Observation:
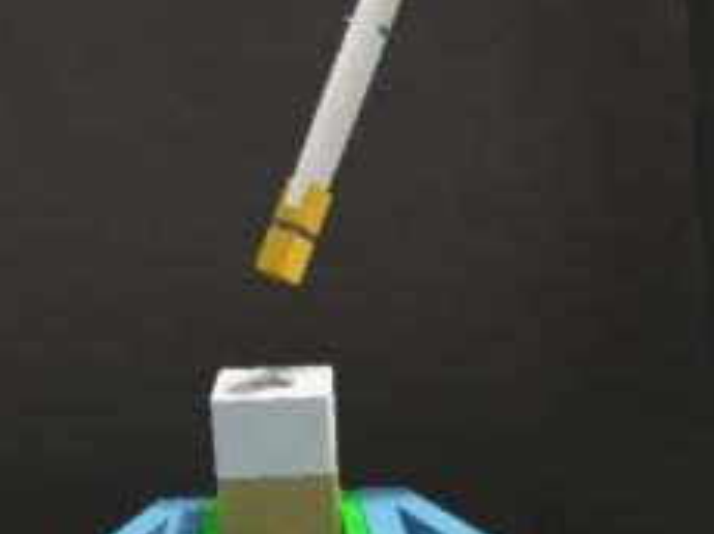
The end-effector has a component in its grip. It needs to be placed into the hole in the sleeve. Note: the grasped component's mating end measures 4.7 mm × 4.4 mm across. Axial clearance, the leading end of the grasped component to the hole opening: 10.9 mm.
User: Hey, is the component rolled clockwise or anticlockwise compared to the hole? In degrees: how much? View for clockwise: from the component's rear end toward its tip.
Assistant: Can't tell exactly from this view: somewhere between 39 deg clockwise and 8 deg clockwise. I'd look again from closer, or from another side.
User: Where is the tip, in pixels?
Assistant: [274, 276]
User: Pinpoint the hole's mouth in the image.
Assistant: [273, 382]
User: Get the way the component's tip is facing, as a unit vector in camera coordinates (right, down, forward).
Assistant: [-0.37, 0.89, -0.26]
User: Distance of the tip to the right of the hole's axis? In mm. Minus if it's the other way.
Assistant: +0.9
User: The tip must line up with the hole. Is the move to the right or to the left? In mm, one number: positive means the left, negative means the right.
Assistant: +0.9
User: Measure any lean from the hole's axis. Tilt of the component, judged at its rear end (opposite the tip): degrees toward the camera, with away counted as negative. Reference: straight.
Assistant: -20°
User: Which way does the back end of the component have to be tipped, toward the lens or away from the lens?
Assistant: Toward the lens
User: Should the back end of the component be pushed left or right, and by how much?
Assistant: Left, 25°
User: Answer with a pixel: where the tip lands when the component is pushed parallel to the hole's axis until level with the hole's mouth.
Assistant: [282, 385]
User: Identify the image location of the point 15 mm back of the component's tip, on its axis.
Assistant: [327, 138]
